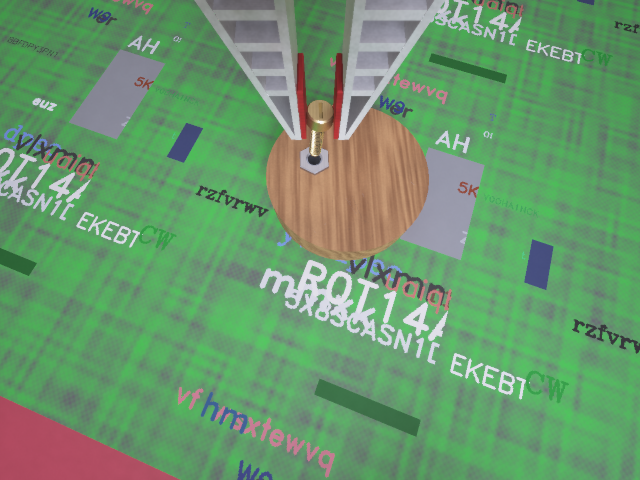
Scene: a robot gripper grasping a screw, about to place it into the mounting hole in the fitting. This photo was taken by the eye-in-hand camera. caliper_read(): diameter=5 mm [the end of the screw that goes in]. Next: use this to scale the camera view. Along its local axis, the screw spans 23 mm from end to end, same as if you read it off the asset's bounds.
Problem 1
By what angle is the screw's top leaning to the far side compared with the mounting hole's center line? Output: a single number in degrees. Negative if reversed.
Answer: 2
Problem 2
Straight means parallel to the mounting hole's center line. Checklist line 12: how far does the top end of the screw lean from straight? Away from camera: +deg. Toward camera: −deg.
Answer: 2°
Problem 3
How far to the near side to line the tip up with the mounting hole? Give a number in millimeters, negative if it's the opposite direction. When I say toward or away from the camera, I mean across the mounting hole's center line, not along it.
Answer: -3.4
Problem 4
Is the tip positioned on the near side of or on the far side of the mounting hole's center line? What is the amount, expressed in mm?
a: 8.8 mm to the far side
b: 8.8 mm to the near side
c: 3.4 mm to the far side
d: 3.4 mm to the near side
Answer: d
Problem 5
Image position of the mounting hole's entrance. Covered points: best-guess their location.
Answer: (314, 158)
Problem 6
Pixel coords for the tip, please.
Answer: (314, 151)
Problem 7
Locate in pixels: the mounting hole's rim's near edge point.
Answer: (314, 164)
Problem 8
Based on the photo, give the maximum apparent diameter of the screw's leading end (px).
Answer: 12
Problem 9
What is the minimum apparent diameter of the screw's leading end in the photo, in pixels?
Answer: 10
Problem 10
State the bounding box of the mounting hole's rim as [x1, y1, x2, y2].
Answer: [307, 152, 320, 164]
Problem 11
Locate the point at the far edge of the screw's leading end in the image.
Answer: (314, 146)
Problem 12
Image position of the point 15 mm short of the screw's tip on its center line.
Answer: (318, 126)
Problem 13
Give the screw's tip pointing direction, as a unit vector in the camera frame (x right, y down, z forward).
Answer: [-0.10, 0.30, 0.95]
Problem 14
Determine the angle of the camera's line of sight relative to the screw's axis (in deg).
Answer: 35
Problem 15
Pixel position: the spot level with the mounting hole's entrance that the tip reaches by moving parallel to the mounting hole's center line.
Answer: (315, 165)
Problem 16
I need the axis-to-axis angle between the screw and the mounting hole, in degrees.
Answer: 6
